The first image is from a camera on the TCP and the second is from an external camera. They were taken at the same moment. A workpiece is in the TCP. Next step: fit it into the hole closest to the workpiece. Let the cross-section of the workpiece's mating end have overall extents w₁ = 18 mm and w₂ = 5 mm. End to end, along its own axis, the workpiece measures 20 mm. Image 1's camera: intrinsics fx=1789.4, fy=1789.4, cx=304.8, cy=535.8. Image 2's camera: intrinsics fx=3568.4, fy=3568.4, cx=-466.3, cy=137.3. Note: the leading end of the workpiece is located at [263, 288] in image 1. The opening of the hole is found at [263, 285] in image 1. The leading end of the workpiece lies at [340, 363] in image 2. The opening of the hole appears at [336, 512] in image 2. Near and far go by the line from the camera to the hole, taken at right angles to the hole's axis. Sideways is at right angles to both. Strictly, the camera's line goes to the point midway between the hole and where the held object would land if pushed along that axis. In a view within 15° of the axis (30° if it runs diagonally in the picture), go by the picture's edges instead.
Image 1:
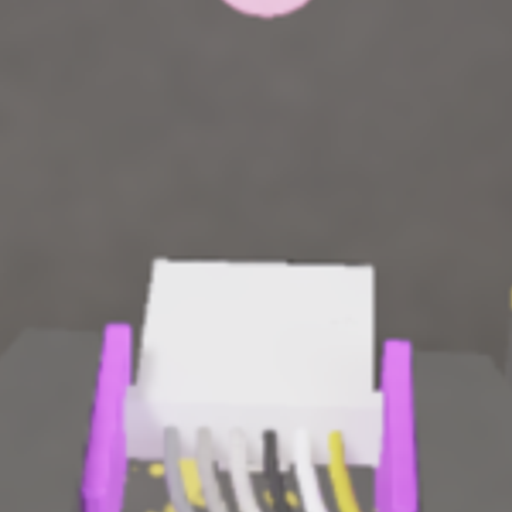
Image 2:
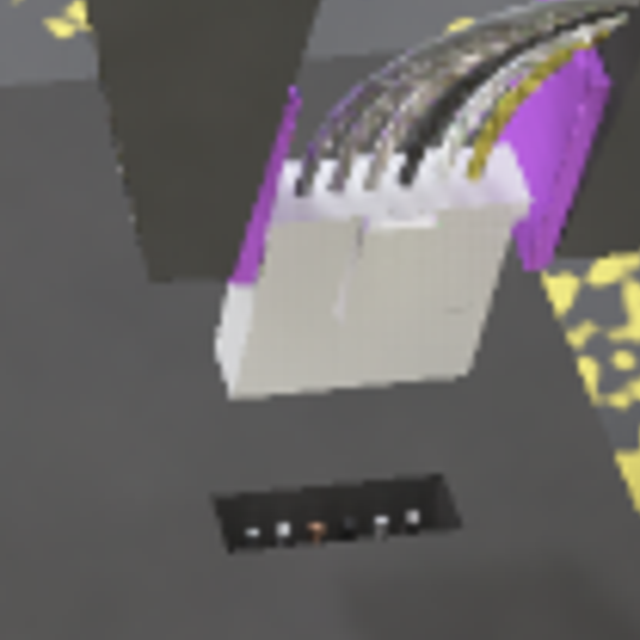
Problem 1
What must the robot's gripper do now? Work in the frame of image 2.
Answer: Shift the workpiece 3 mm to the right and 6 mm toward the viewer. Then slide it straight in.
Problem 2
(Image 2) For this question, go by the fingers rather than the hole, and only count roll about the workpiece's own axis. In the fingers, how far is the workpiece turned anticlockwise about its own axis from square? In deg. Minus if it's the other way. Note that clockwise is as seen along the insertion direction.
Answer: +2.4
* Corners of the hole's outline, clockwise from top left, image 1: [162, 258], [365, 263], [362, 312], [164, 307]
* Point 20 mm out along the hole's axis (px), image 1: [255, 420]
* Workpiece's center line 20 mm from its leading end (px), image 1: [253, 432]
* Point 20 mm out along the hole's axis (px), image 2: [384, 346]
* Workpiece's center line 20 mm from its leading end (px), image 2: [387, 184]
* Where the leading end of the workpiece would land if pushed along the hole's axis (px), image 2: [317, 445]
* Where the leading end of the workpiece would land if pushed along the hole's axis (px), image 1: [267, 225]
